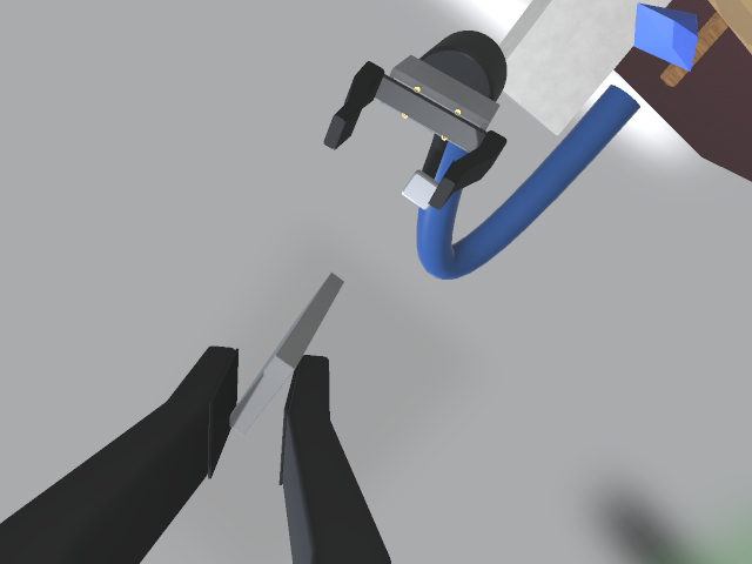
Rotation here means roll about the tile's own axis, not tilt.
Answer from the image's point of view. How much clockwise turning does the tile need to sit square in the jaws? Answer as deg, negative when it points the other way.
-30
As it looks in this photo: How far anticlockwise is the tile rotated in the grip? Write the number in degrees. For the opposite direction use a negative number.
-30
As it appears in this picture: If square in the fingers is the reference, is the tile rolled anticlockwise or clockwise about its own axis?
Clockwise
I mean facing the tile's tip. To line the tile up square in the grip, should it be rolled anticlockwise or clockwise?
Clockwise
